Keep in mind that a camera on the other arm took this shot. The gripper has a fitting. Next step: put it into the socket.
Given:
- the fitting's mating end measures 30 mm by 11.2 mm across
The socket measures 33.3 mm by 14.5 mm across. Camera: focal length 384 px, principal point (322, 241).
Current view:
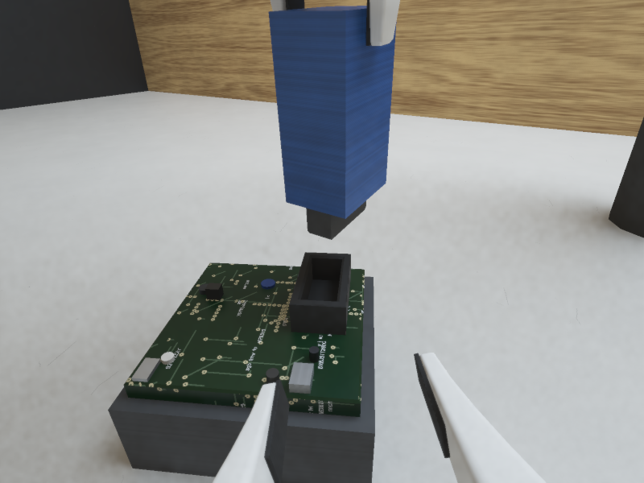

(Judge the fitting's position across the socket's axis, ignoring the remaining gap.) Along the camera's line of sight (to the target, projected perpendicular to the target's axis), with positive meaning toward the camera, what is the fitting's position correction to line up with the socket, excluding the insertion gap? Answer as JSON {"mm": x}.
{"mm": 8.0}
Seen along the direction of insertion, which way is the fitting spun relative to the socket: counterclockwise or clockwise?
It's spun clockwise.
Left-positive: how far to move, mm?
6.8 mm
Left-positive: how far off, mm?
-6.8 mm
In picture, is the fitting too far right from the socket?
Yes
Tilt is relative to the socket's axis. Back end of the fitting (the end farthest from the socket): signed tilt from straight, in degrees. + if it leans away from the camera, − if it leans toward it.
-5°
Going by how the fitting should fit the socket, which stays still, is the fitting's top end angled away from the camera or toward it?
The top end is angled 5 degrees toward the camera.
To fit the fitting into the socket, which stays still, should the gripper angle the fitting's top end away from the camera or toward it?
Angle the top end 5 degrees away from the camera.
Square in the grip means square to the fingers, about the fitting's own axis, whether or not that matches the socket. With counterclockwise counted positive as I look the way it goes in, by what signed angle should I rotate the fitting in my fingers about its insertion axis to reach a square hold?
2°
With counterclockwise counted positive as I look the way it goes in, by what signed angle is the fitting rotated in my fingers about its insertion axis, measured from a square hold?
-2°
